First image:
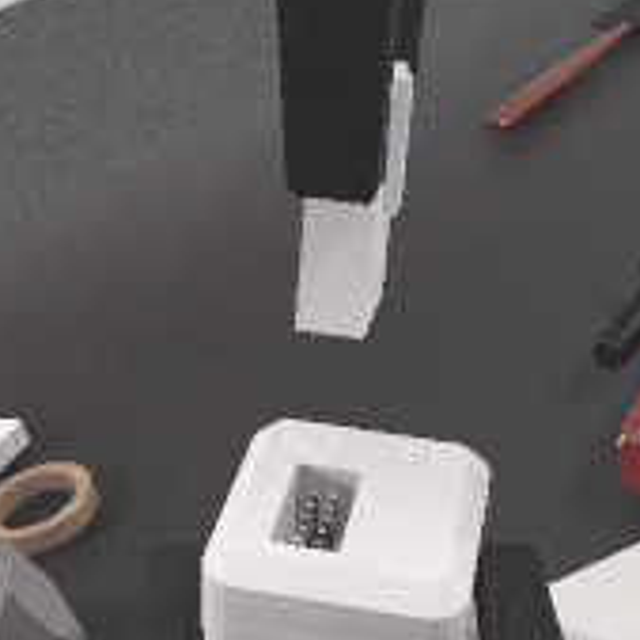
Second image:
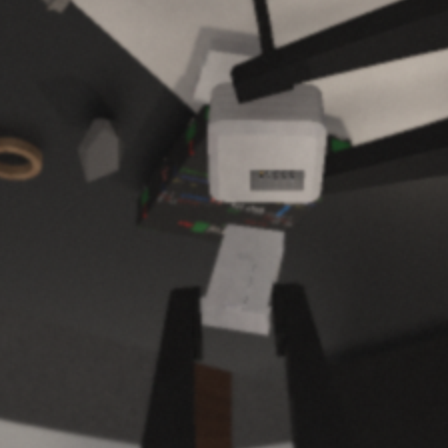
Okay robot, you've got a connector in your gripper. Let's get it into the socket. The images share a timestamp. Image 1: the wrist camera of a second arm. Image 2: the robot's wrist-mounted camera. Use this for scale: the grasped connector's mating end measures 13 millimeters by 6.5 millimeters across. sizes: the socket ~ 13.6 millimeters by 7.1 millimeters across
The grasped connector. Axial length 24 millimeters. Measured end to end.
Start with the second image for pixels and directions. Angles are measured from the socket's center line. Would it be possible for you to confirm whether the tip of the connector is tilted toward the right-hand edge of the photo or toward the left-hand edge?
It is tilted toward the right-hand edge.
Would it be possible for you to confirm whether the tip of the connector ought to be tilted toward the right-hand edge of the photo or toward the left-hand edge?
It ought to be tilted toward the left-hand edge.
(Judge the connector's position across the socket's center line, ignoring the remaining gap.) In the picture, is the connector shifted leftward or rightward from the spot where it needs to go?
It's shifted leftward.
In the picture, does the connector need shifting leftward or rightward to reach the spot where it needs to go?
It needs shifting rightward.
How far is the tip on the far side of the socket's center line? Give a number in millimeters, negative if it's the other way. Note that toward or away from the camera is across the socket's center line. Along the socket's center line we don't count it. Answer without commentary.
-0.6
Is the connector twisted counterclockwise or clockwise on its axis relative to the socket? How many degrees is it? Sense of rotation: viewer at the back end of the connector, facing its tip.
Counterclockwise, 1°
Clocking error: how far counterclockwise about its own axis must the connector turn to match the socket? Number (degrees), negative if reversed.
-1
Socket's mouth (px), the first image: [317, 505]
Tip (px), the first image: [340, 313]
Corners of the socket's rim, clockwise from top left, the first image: [297, 462], [362, 472], [338, 552], [268, 541]
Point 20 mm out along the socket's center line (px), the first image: [325, 338]
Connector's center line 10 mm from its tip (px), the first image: [348, 214]
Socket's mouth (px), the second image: [277, 180]
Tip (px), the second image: [255, 237]
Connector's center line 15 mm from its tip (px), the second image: [242, 286]
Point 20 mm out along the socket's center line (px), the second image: [278, 239]
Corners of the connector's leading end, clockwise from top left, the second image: [227, 223], [284, 231], [283, 250], [228, 242]
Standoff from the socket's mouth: 19.8 mm
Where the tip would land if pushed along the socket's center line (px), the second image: [255, 179]
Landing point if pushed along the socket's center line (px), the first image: [330, 476]
